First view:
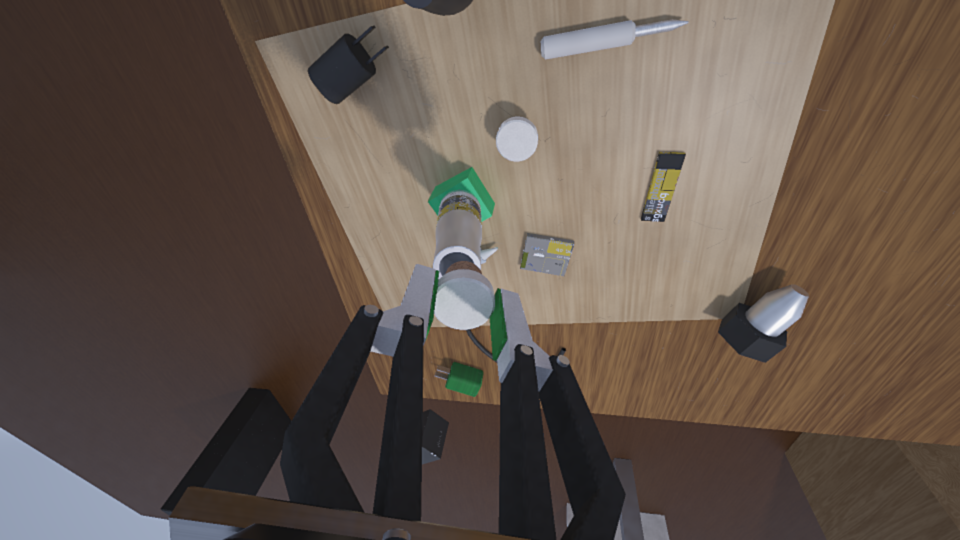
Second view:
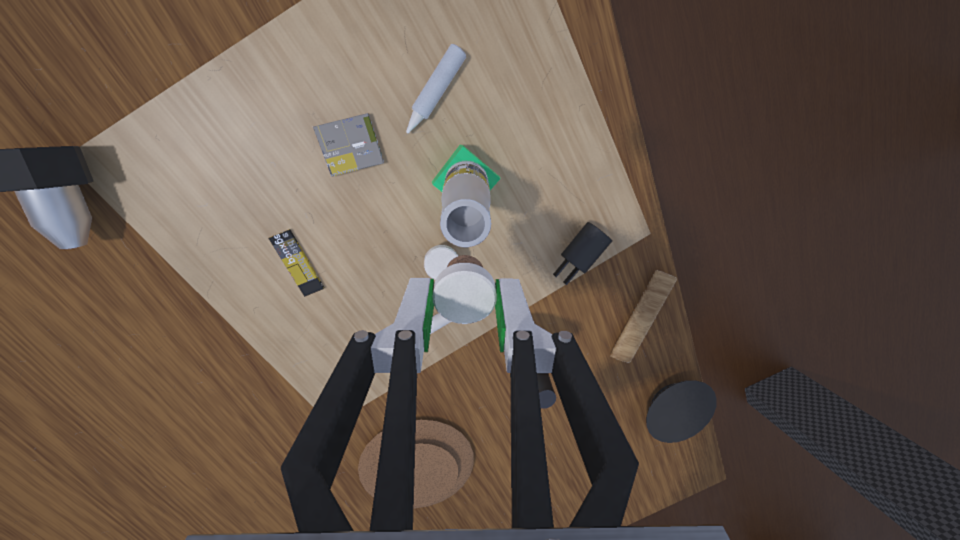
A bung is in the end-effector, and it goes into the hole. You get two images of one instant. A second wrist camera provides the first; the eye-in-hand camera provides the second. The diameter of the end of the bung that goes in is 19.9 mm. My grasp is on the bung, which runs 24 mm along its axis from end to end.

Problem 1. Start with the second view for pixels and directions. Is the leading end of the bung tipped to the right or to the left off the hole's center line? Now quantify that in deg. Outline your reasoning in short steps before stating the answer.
Leading end at [464, 271]
20 mm back along its center line: [464, 294]
If it were straight, that would be at [464, 293]
The difference has a component of 0.2 px to the right
At about 2.28 px/mm, that's 0.2 / 2.28 = 0.1 mm
Its rear end leans asin(0.1 / 20) = 0° that way
=> 0 deg
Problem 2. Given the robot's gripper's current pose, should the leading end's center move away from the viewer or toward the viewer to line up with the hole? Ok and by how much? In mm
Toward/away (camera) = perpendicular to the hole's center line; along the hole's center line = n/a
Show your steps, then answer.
The second view: leading end at [464, 271], hole at [465, 224]
The first view: leading end at [463, 277], hole at [457, 267]
Let g be the gap along the axis, d the offset away from the second view's camera, and s the offset to the right in the second view
s ≈ 0.1 mm
In the second view it looks 22.9 mm out along the axis: 0.37 g + 0.93 d = 22.9
In the first view it looks 4.6 mm out along the axis: 0.53 g - 0.81 d - 0.24 s = 4.6
Solving: g = 28.8 mm, d = 13.2 mm
=> toward, 13.2 mm
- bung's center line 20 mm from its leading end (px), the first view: [463, 300]
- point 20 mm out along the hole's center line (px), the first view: [456, 287]
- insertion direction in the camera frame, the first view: [-0.02, -0.53, 0.85]
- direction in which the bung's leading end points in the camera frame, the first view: [-0.03, -0.51, 0.86]
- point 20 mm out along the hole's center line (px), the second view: [465, 239]
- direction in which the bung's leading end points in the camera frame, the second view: [-0.03, -0.51, 0.86]
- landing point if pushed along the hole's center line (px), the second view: [465, 246]
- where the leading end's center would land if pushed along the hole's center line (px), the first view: [464, 248]
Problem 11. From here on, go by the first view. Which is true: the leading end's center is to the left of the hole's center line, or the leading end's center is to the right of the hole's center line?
right
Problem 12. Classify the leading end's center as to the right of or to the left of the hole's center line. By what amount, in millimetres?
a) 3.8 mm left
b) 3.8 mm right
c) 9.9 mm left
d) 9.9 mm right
b
